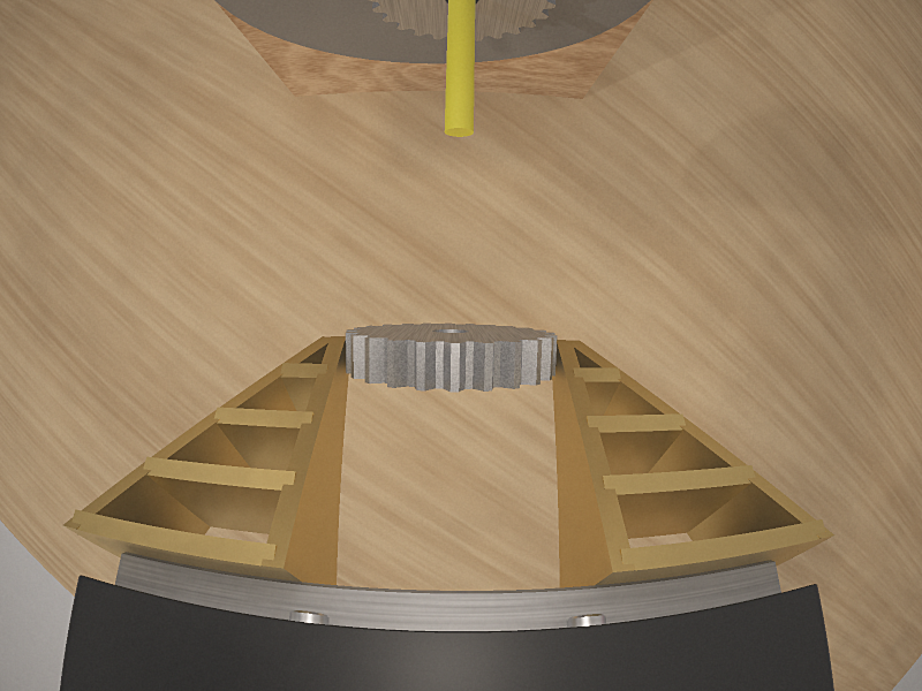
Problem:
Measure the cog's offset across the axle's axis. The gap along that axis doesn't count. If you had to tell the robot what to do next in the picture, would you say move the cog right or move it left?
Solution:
I'd say move it right.
